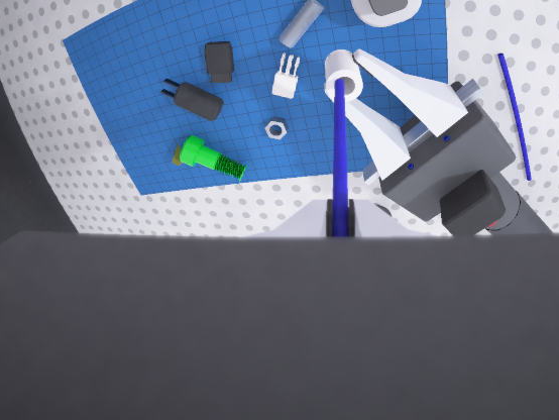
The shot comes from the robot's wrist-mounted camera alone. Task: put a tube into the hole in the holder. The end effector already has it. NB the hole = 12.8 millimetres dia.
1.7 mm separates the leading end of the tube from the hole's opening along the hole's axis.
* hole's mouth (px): (344, 86)
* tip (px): (339, 82)
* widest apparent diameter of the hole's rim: 22 px
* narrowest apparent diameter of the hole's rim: 19 px
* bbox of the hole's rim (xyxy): [333, 76, 355, 95]
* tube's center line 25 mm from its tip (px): (339, 103)
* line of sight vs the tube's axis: 26°
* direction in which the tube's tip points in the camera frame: [0.01, -0.74, 0.67]
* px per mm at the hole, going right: 1.7
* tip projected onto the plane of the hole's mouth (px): (339, 81)
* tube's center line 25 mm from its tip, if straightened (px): (342, 103)
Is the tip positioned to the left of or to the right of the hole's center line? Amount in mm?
left, 3 mm
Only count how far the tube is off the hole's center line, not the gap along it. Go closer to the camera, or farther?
Farther.
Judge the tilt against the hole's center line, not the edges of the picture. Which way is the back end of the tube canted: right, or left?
It's canted left.
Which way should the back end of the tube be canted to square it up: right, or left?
It should be canted right.
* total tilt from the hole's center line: 3°
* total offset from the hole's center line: 4 mm
